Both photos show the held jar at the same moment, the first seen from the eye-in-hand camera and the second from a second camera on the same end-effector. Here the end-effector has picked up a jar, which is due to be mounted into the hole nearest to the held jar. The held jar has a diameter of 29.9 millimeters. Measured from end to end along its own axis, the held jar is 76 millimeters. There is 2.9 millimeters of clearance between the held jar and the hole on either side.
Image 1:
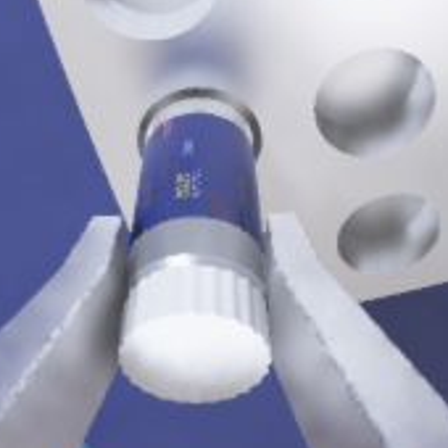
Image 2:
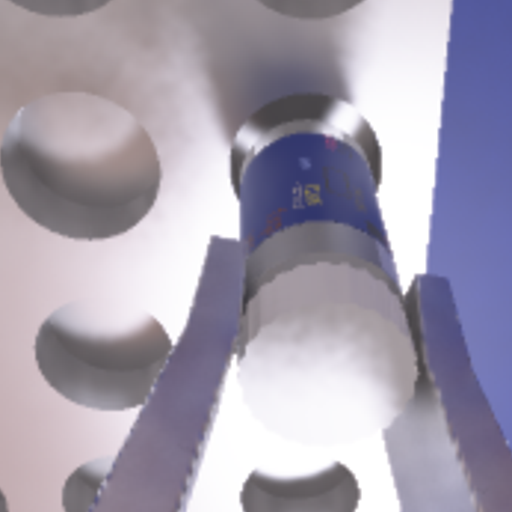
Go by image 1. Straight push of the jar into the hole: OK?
Yes. It's lined up and straight, so slide it straight in.
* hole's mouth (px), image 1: (199, 142)
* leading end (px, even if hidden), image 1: (199, 141)
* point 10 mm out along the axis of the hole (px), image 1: (199, 163)
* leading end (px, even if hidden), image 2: (305, 179)
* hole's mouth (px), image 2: (306, 169)
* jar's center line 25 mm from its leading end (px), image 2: (311, 229)
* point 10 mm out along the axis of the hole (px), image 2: (308, 187)
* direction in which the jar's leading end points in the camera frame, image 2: [-0.06, -0.55, 0.83]
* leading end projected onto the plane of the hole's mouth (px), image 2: (305, 176)
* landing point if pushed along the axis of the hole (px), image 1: (199, 137)
